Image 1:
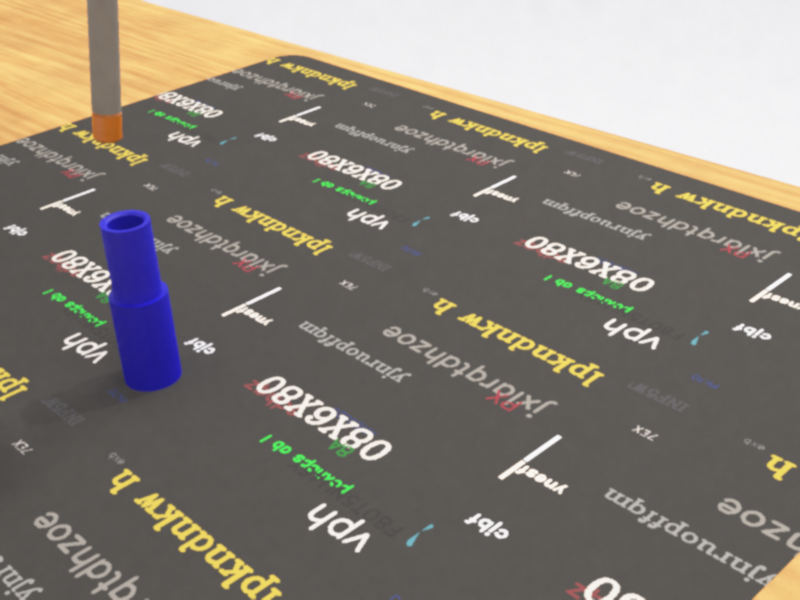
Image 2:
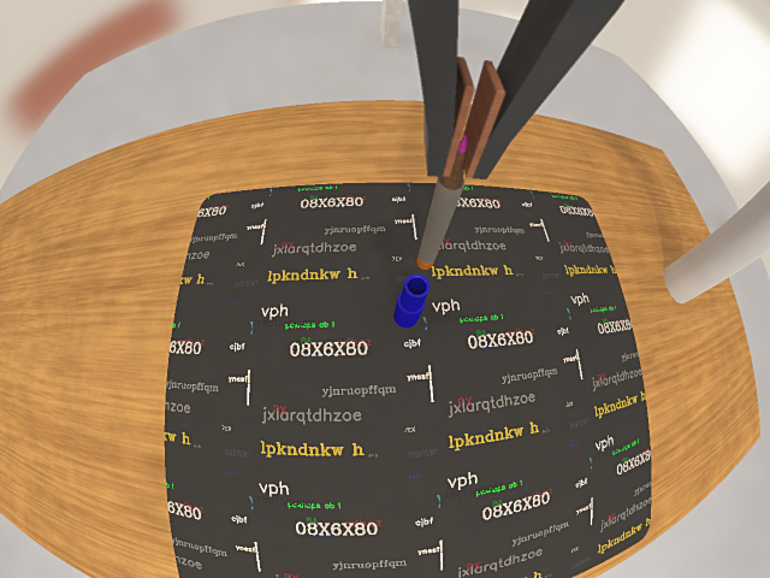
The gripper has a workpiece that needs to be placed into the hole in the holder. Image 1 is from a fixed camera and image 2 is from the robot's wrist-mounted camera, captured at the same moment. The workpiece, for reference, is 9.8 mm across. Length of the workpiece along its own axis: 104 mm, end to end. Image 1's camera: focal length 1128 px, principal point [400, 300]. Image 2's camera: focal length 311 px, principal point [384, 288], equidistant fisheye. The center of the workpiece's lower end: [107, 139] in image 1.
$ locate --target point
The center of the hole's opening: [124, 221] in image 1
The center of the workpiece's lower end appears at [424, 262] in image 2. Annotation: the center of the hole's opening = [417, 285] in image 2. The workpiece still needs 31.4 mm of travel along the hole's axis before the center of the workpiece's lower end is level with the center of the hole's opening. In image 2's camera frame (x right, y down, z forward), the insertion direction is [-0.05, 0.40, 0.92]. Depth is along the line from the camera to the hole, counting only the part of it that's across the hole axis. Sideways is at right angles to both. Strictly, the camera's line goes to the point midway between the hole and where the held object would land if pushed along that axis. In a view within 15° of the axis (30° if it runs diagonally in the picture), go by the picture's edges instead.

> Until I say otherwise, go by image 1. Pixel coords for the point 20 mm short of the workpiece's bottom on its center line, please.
[105, 82]
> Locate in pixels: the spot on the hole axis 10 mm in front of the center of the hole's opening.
[120, 195]
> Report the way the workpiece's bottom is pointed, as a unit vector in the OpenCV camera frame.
[-0.09, 0.88, 0.47]
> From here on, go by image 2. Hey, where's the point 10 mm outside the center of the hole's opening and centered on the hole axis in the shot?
[419, 279]
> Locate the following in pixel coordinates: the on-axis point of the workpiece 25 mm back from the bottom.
[430, 244]
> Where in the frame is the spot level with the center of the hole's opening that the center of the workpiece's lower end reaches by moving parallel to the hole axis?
[417, 284]
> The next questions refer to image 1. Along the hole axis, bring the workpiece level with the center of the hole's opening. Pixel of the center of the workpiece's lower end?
[122, 222]
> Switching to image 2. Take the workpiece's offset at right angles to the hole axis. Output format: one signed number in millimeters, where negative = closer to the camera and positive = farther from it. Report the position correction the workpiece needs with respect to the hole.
-0.8
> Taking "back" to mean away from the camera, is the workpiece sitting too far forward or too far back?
too far back
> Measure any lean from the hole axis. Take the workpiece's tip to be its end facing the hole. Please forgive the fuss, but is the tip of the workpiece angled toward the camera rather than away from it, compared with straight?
No
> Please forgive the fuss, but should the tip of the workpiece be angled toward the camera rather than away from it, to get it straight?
Yes
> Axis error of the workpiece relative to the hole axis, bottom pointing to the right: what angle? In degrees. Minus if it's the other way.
0
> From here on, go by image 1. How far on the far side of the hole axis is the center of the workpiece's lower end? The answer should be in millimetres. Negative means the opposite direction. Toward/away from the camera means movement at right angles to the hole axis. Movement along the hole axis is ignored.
-0.5
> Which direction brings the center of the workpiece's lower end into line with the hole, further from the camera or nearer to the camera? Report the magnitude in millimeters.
further, 0.5 mm
